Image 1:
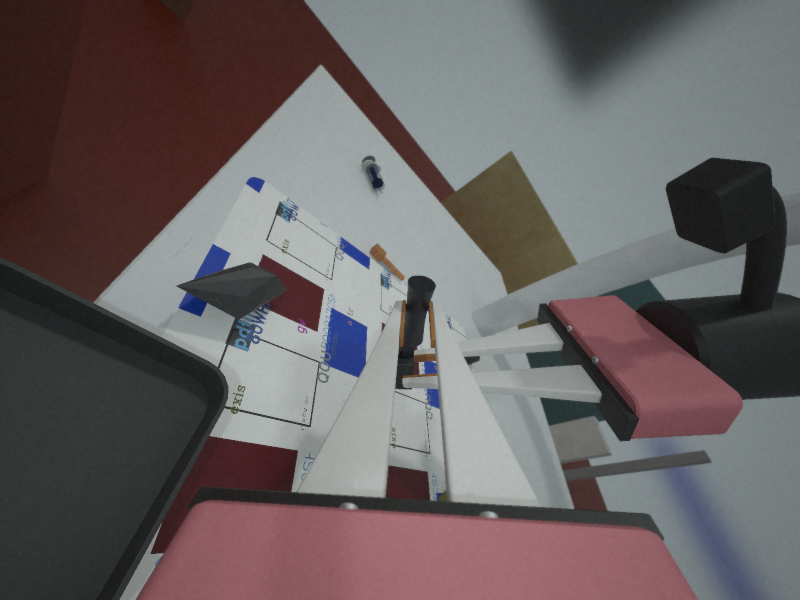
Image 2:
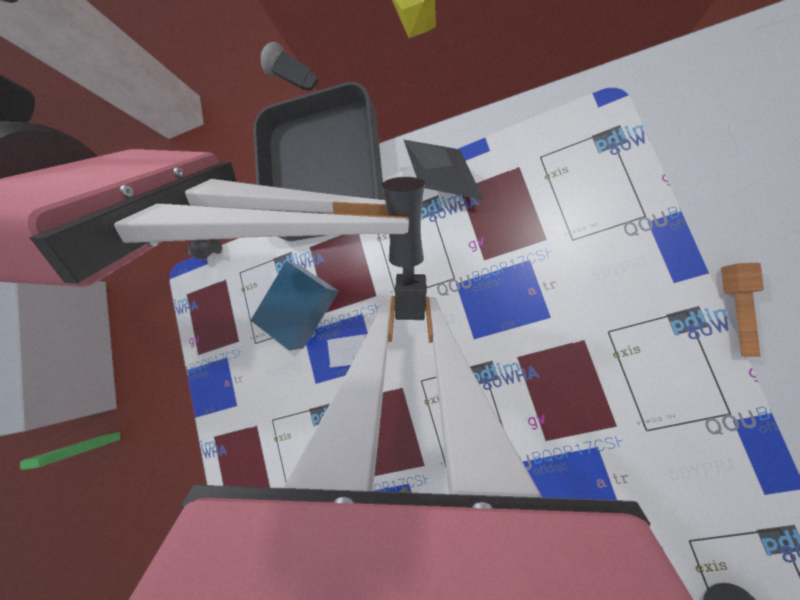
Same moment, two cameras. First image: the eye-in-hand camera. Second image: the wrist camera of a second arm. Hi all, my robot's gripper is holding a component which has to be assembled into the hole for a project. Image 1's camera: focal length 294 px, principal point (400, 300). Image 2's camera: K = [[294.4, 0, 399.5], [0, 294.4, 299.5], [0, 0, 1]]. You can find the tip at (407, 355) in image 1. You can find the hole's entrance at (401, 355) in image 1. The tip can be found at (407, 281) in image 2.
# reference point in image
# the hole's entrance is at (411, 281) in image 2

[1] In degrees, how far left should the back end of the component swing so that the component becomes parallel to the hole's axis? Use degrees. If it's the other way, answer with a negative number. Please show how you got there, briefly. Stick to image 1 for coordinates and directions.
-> Tip at (407, 355)
50 mm back along its center line: (419, 295)
If it were straight, that would be at (411, 292)
The difference has a component of 7.7 px right
At about 1.64 px/mm, that's 7.7 / 1.64 = 4.7 mm
Its back end leans asin(4.7 / 50) = 5° that way, so its tip points left
Answer: 5
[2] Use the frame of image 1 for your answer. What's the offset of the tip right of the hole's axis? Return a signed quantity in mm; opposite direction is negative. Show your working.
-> Tip at (407, 355), hole at (401, 355)
Gap along the axis ≈ 2.2 mm
Pushed straight in, it lands at (406, 357)
Its miss has a component of 5.1 px right
Scale that way ≈ 1.41 px/mm
Offset = 5.1 / 1.41 = 3.6 mm
Answer: 3.6
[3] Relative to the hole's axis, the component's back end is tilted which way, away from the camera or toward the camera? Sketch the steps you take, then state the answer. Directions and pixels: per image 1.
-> If it were straight, the component would be seen about 49° from end-on
It's seen about 47° from end-on
Its back end leans 49 - 47 = 2° toward the camera, so its tip points away from the camera
Answer: Toward
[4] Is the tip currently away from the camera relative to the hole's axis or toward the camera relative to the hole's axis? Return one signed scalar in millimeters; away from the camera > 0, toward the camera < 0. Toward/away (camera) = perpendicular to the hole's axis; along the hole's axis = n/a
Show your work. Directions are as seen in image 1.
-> Image 1: tip at (407, 355), hole at (401, 355)
Image 2: tip at (407, 281), hole at (411, 281)
Let g be the gap along the axis, d the offset away from image 1's camera, and s the offset to the right in image 1
s ≈ 3.6 mm
In image 1 it looks 0.2 mm out along the axis: 0.76 g + 0.65 d - 0.01 s = 0.2
In image 2 it looks -2.3 mm across the axis (right is positive): 1.0 d - 0.02 s = -2.3
Solving: g = 2.2 mm, d = -2.2 mm
Answer: -2.2
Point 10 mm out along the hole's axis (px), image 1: (402, 344)
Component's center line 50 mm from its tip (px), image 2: (404, 201)
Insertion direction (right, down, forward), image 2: [-0.01, 0.78, 0.63]
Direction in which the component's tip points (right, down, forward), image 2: [0.05, 0.72, 0.69]
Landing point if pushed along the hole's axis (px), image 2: (407, 284)
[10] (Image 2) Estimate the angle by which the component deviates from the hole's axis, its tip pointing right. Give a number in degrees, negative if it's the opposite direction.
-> 3
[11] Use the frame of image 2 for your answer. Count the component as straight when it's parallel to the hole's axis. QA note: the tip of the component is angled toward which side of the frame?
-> Right
